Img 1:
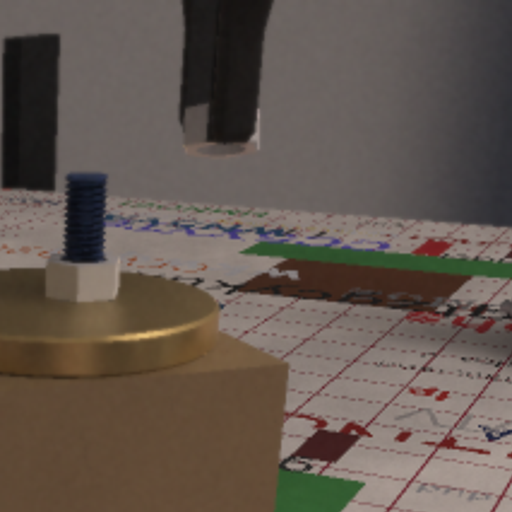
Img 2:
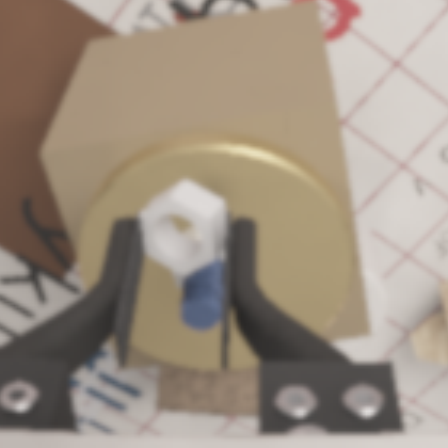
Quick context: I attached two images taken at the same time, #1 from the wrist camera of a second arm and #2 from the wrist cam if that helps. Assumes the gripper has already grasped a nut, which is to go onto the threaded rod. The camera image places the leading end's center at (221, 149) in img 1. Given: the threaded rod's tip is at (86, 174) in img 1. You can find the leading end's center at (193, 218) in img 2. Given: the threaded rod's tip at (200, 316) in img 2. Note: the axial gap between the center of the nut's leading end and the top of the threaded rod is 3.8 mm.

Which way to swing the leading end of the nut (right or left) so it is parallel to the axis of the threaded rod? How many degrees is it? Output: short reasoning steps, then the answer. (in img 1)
Leading end at (221, 149)
10 mm back along its center line: (222, 93)
If it were straight, that would be at (225, 91)
The difference has a component of 1.9 px left
At about 5.65 px/mm, that's 1.9 / 5.65 = 0.3 mm
Its back end leans asin(0.3 / 10) = 2° that way, so its leading end points right
Answer: left, 2°
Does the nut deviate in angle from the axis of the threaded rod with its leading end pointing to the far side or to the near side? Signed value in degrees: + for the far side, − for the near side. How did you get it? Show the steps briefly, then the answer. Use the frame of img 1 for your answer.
If it were straight, the nut would be seen about 83° from end-on
It's seen about 103° from end-on
Its back end leans 103 - 83 = 20° to the far side, so its leading end points to the near side
Answer: -20
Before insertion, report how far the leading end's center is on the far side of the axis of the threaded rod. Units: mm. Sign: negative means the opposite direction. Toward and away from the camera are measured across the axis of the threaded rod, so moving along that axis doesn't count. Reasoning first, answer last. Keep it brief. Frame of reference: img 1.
Img 1: leading end at (221, 149), threaded rod at (86, 174)
Img 2: leading end at (193, 218), threaded rod at (200, 316)
Let g be the gap along the axis, d the offset away from img 1's camera, and s the offset to the right in img 1
s ≈ 23.9 mm
In img 1 it looks 4.5 mm out along the axis: 0.99 g + 0.13 d - 0.01 s = 4.5
In img 2 it looks -2.6 mm across the axis (right is positive): -0.98 d + 0.17 s = -2.6
Solving: g = 3.9 mm, d = 6.8 mm
Answer: 6.8
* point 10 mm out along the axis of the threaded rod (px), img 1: (89, 116)
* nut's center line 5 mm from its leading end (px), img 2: (181, 232)
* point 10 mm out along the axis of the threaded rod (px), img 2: (197, 351)
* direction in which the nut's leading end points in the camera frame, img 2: [0.33, -0.47, 0.82]
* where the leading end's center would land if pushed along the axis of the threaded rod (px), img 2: (194, 206)
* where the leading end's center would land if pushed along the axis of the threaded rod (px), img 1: (219, 171)
